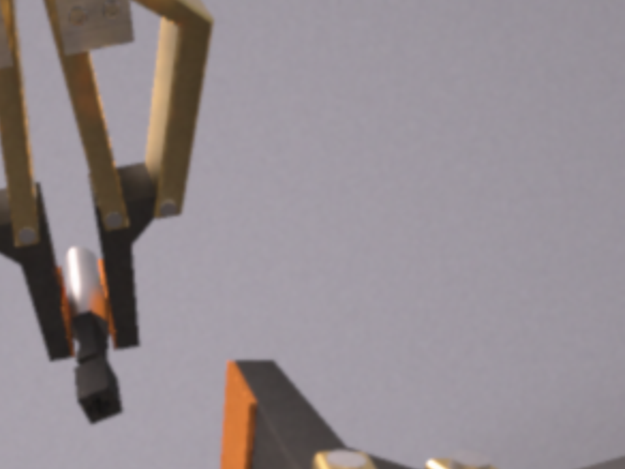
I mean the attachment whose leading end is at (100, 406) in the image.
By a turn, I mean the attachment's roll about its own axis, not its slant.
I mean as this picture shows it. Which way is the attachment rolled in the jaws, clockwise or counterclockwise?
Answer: counterclockwise
